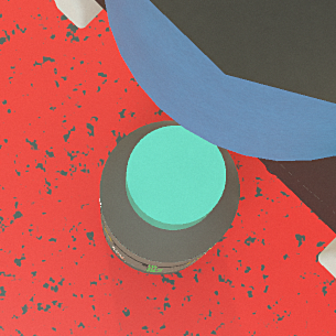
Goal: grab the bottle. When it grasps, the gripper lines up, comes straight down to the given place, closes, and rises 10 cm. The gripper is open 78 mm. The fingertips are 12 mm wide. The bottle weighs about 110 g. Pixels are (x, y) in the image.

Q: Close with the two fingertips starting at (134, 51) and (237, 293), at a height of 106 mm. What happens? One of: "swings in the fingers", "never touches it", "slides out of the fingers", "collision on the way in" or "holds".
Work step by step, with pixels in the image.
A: Way in: clear.
The fingers overlap it by 20 mm from their tips.
Width at the pads: 27 mm
Once gripped, the pads press on it about 5° from head-on.
Weight: about 110 g
Center of mass: (165, 201), 5 mm horizontally from the middle of where it's gripped
The pads can hold that.
Answer: holds
